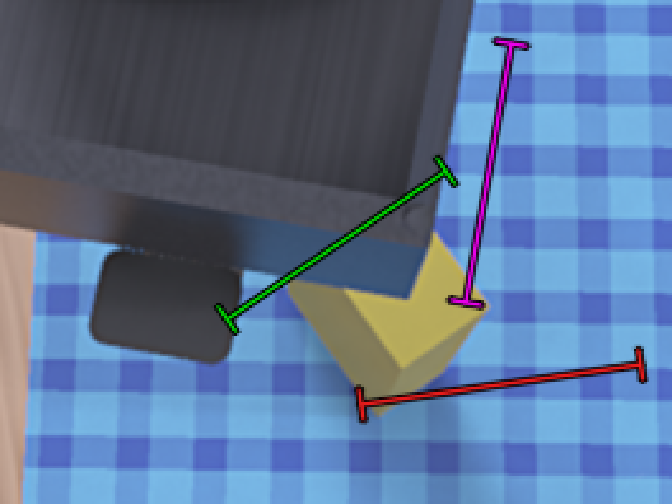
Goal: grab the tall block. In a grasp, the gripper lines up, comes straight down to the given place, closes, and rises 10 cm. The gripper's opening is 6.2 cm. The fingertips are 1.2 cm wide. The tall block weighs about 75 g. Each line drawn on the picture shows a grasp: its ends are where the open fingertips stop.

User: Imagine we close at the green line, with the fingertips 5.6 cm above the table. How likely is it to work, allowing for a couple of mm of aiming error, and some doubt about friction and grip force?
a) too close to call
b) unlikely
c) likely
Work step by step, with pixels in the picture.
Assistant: Open fingertips: (227, 319) and (445, 171)
Way in: clear.
The fingers overlap it by 3.2 cm from their tips.
Width at the pads: 2.2 cm
Once gripped, the pads press on it head-on.
Weight: about 75 g
Center of mass: (373, 299), 1.4 cm horizontally from the middle of where it's gripped
The pads can hold that.
Answer: c
